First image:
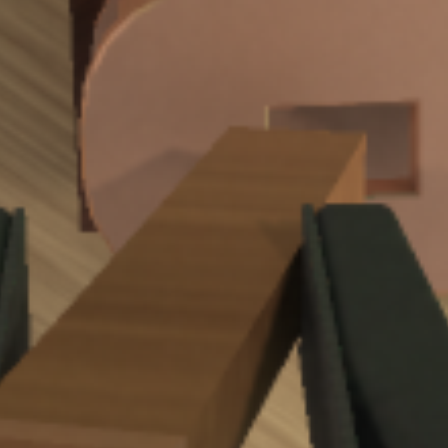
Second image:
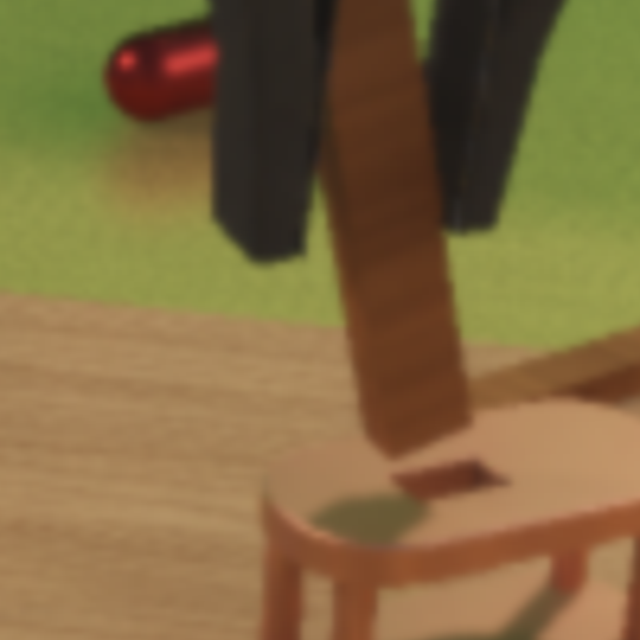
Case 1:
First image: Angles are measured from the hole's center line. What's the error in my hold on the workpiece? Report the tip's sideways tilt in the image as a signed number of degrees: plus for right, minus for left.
14°

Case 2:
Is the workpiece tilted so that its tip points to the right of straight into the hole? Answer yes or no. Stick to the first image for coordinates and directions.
yes

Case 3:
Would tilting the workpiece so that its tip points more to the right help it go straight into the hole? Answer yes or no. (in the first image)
no

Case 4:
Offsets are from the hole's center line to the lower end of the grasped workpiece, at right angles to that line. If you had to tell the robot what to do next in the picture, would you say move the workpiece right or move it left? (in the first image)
I'd say move it right.

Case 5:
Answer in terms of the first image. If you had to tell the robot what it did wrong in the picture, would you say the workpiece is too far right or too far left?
I'd say it's too far left.

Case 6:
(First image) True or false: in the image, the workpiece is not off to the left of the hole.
False
